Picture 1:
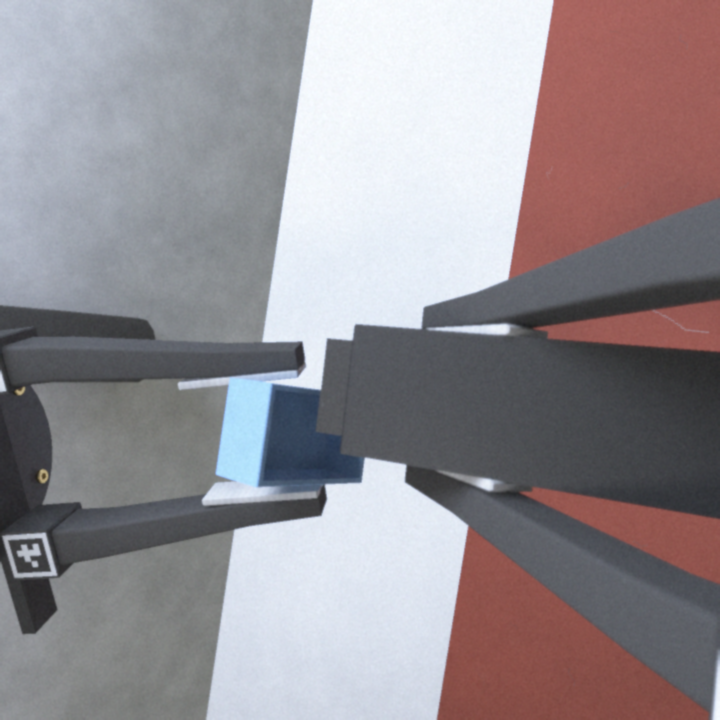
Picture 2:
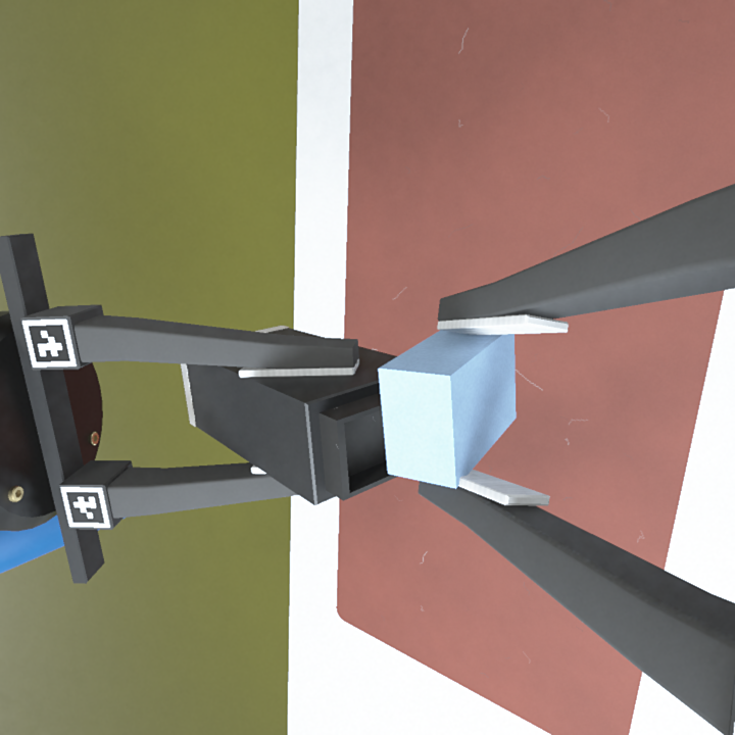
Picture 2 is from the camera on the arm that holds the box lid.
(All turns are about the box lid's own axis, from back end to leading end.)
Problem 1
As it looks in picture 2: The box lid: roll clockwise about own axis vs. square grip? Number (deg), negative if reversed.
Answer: -22
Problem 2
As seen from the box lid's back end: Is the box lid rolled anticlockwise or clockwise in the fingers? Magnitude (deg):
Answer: 22° anticlockwise
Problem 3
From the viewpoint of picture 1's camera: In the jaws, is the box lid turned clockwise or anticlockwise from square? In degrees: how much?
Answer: 22° clockwise
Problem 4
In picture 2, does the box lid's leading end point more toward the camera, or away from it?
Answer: Away
